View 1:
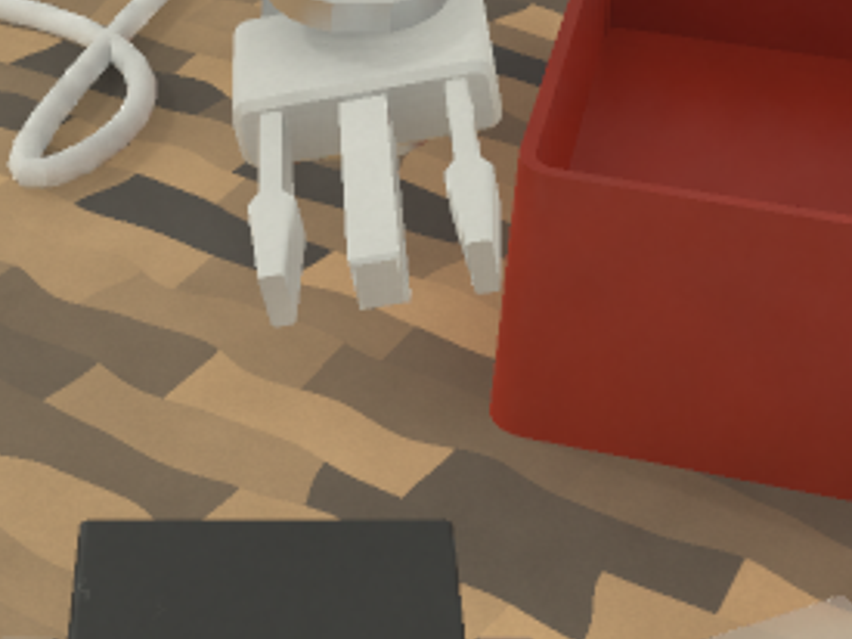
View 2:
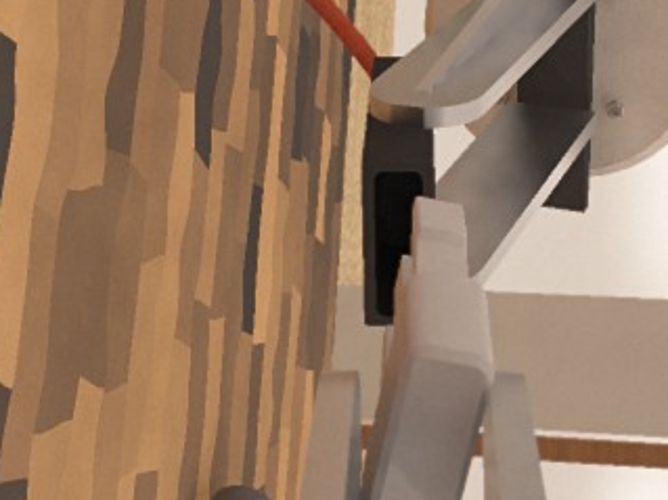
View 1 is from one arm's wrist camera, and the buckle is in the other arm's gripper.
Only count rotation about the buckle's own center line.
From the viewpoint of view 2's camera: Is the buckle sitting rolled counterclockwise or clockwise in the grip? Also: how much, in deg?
clockwise, 12 degrees
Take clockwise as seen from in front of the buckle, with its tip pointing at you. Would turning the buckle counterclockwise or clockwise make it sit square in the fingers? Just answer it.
clockwise
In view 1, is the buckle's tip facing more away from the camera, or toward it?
toward
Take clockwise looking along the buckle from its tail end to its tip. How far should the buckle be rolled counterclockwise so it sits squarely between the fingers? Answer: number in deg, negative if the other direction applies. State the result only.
12
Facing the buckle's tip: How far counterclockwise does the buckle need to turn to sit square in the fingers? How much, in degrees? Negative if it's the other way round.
-12
